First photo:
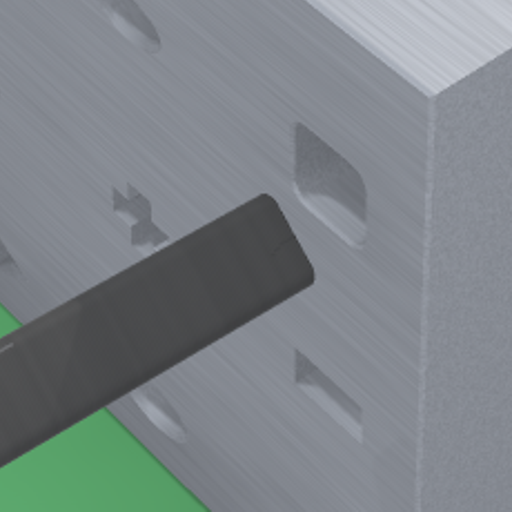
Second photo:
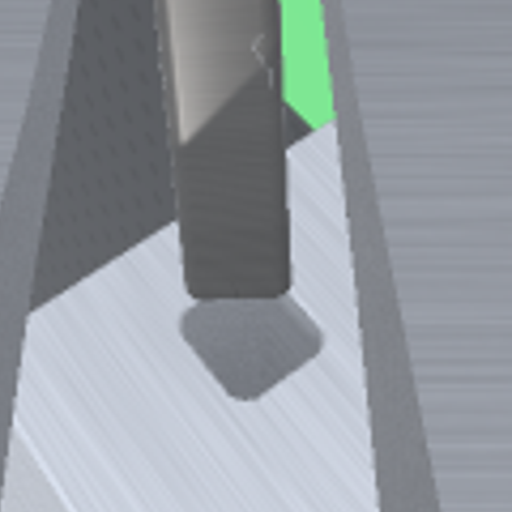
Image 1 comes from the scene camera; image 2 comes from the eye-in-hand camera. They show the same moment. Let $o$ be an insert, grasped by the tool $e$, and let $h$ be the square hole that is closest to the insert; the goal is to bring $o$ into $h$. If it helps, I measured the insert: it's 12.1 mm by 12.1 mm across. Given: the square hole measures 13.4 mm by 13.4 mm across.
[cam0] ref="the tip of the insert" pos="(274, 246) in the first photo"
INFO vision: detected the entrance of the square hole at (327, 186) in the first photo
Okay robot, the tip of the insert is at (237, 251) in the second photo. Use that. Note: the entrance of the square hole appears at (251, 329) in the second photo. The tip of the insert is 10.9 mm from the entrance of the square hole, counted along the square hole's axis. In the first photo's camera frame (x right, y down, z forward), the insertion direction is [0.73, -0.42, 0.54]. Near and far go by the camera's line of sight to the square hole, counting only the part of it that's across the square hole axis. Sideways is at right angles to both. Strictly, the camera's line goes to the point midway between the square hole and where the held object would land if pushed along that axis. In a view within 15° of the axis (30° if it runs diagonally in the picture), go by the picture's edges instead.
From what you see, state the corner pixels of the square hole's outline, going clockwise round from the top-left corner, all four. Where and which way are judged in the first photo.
(291, 116), (364, 177), (363, 254), (292, 193)

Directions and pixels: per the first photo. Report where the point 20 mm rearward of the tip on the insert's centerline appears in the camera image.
(138, 323)

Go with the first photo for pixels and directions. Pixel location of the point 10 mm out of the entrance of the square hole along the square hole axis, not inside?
(263, 226)

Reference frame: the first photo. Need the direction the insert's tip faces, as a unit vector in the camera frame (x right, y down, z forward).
[0.73, -0.36, 0.58]

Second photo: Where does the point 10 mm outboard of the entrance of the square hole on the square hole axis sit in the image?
(252, 276)

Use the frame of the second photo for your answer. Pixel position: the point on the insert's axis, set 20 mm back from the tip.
(229, 142)

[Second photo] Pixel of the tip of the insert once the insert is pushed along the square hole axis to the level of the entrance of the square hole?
(237, 308)

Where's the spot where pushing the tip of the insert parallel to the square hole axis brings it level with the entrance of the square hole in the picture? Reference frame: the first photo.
(344, 201)

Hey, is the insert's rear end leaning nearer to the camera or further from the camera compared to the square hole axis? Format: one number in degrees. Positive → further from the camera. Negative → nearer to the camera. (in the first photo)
-2.9

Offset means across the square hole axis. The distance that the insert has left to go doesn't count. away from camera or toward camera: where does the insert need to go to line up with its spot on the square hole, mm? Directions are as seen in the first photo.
away from camera, 1.6 mm

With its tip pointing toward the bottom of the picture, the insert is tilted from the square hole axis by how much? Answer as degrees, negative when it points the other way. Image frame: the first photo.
2.4

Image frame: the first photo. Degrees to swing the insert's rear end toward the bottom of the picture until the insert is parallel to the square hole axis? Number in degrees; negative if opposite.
2.4

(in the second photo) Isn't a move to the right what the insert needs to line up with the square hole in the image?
Yes
